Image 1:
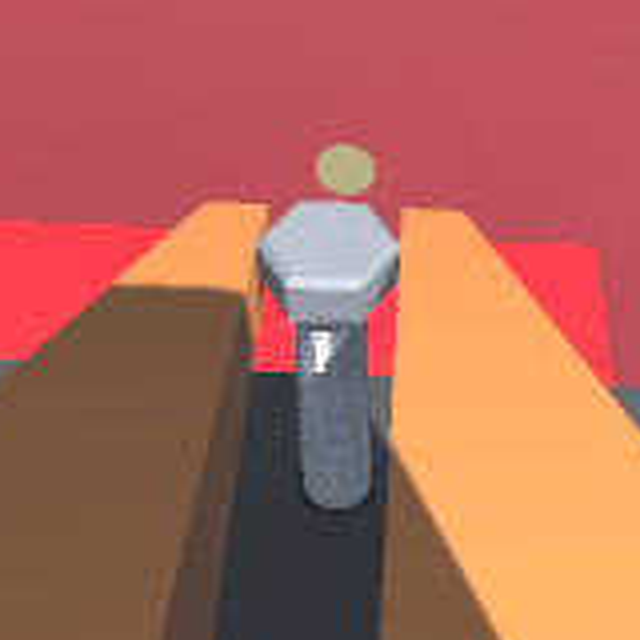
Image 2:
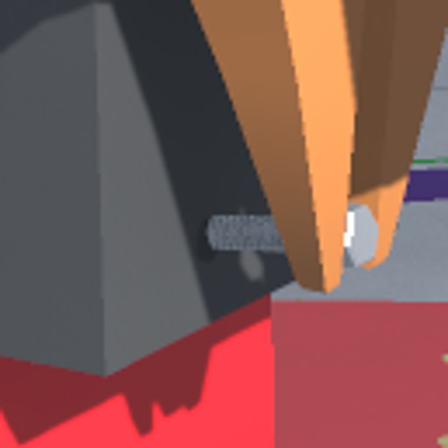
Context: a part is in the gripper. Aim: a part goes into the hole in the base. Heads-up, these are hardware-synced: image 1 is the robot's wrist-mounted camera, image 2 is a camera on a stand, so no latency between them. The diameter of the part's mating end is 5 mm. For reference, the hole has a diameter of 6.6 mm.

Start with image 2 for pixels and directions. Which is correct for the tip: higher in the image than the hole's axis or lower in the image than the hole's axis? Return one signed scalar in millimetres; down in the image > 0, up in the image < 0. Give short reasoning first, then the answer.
Tip at (215, 231), hole at (208, 240)
Gap along the axis ≈ 1.5 mm
Pushed straight in, it lands at (207, 230)
Its miss has a component of 9.8 px up in the image
Scale that way ≈ 7.16 px/mm
Offset = 9.8 / 7.16 = 1.4 mm
Answer: -1.4

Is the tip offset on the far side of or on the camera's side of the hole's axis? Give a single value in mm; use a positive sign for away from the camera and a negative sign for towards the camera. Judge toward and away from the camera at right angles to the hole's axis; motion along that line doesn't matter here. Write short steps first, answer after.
Image 2: tip at (215, 231), hole at (208, 240)
Image 1: tip at (337, 483), hole at (336, 481)
Let g be the gap along the axis, d the offset away from image 2's camera, and s the offset downward in image 2
s ≈ -1.4 mm
In image 2 it looks 0.9 mm out along the axis: 0.85 g + 0.53 d = 0.9
In image 1 it looks 0.1 mm across the axis (right is positive): -0.91 d + 0.42 s = 0.1
Solving: g = 1.5 mm, d = -0.8 mm
Answer: -0.8

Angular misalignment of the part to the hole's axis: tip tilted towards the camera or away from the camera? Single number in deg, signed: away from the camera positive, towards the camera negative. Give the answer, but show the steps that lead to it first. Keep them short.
If it were straight, the part would be seen about 58° from end-on
It's seen about 57° from end-on
Its back end leans 58 - 57 = 1° towards the camera, so its tip points away from the camera
Answer: 1

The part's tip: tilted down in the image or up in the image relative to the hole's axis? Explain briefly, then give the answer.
Tip at (215, 231)
20 mm back along its center line: (337, 235)
If it were straight, that would be at (338, 252)
The difference has a component of 16.9 px up in the image
At about 7.32 px/mm, that's 16.9 / 7.32 = 2.3 mm
Its back end leans asin(2.3 / 20) = 7° that way, so its tip points down in the image
Answer: down
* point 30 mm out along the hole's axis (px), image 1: (332, 138)
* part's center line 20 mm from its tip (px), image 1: (329, 288)
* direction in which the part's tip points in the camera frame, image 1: [-0.01, 0.72, 0.70]
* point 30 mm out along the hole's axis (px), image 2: (393, 272)
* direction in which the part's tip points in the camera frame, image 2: [-0.82, 0.03, 0.57]
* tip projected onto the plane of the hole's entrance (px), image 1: (337, 496)
